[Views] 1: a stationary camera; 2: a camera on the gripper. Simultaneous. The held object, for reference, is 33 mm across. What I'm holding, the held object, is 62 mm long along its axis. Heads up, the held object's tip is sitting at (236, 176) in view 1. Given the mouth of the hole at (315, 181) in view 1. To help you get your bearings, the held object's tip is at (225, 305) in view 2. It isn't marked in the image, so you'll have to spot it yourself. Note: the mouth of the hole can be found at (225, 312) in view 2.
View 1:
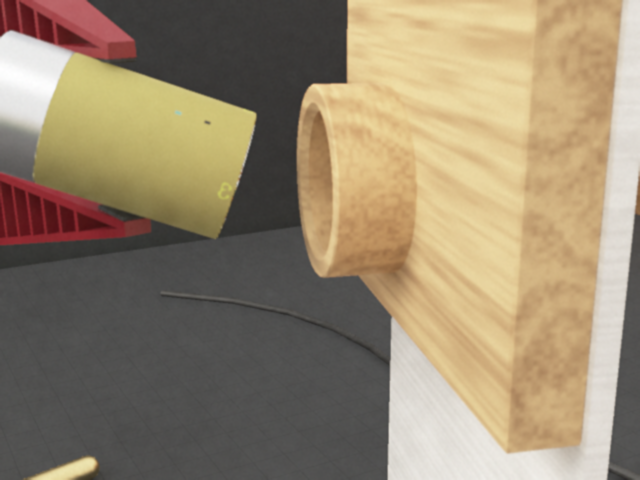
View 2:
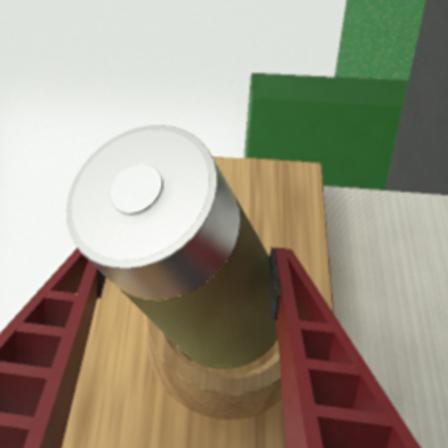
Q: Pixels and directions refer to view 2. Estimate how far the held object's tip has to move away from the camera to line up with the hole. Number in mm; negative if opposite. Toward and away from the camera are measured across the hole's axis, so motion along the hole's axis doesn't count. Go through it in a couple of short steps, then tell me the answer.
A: View 2: tip at (225, 305), hole at (225, 312)
View 1: tip at (236, 176), hole at (315, 181)
Let g be the gap along the axis, d the offset away from view 2's camera, and s the offset to the right in view 2
s ≈ 0.0 mm
In view 2 it looks 1.7 mm out along the axis: 0.47 g + 0.88 d = 1.7
In view 1 it looks 19.6 mm out along the axis: 0.98 g - 0.2 d + 0.06 s = 19.6
Solving: g = 18.4 mm, d = -7.9 mm
Answer: 7.9
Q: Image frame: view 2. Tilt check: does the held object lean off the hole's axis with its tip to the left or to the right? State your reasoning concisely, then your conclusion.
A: Tip at (225, 305)
50 mm back along its center line: (157, 216)
If it were straight, that would be at (238, 189)
The difference has a component of 76.8 px to the left
At about 4.75 px/mm, that's 76.8 / 4.75 = 16.2 mm
Its tail end leans asin(16.2 / 50) = 19° that way, so its tip points to the right
Answer: right
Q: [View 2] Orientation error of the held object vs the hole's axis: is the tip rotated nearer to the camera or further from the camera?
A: further
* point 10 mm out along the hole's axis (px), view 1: (274, 183)
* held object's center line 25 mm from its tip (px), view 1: (139, 145)
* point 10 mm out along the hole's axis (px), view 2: (227, 294)
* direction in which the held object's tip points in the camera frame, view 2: [0.41, 0.59, 0.69]
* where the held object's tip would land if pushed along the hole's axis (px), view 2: (222, 337)
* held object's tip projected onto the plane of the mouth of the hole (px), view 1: (308, 173)
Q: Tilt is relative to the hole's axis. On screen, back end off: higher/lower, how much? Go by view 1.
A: Higher, 21°
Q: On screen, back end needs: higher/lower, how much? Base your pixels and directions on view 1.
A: Lower, 21°
